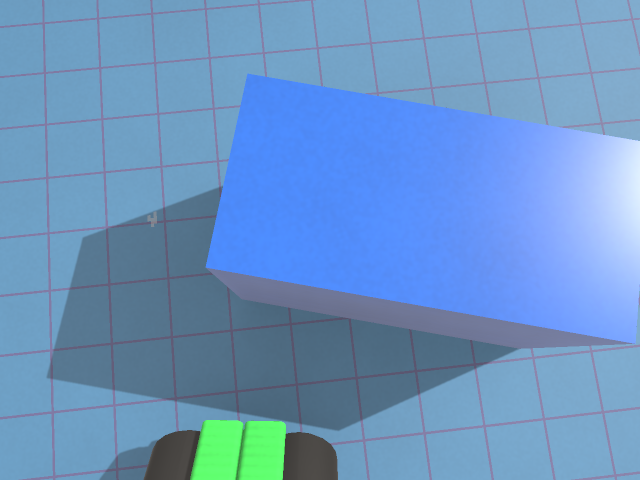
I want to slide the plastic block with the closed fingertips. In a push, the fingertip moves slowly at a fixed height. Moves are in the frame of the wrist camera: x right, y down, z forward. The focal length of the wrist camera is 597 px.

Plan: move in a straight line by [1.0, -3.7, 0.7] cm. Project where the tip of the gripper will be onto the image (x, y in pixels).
[305, 238]

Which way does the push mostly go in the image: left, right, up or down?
up

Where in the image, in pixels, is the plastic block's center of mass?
[407, 235]

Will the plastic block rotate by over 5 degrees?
Yes
